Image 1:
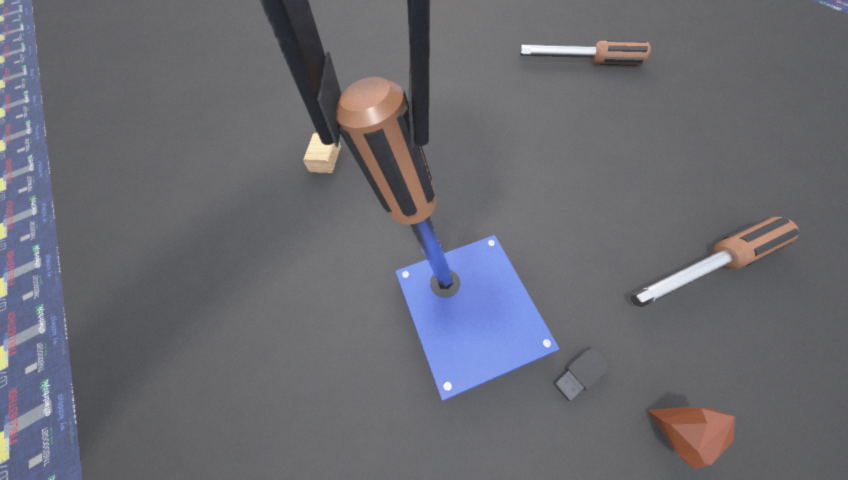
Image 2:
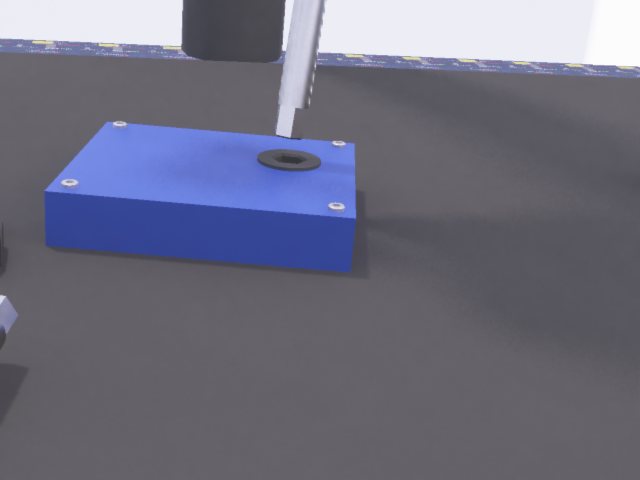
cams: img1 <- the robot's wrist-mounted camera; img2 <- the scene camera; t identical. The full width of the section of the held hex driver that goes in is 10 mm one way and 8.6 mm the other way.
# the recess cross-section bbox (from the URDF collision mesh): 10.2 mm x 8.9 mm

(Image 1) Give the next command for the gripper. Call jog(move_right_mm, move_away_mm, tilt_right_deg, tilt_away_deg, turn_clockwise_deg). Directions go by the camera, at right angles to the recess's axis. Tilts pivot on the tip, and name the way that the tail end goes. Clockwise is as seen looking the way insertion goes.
jog(-0.2, 0.9, 10, -1, -20)
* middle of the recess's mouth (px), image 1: (445, 282)
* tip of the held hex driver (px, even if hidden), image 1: (445, 279)
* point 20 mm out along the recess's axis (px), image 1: (445, 270)
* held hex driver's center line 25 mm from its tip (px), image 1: (438, 262)
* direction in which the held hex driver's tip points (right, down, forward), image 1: [0.20, 0.49, 0.85]
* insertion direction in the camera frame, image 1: [0.03, 0.48, 0.88]
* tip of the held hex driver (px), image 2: (288, 137)
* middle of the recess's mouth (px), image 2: (289, 158)
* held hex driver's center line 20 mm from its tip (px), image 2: (298, 74)
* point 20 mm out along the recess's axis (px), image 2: (293, 96)
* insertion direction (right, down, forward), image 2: [-0.08, 0.93, 0.36]
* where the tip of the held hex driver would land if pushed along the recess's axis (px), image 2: (286, 157)
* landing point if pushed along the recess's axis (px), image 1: (445, 283)
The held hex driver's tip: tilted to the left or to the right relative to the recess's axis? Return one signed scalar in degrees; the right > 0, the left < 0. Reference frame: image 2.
-5.0
